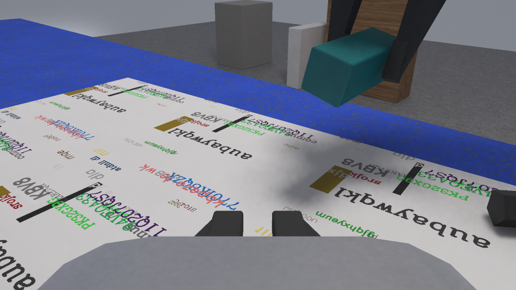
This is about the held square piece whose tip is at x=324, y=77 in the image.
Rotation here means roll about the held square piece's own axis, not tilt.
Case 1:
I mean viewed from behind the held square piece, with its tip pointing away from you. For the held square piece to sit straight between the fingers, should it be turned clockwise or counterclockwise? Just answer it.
clockwise
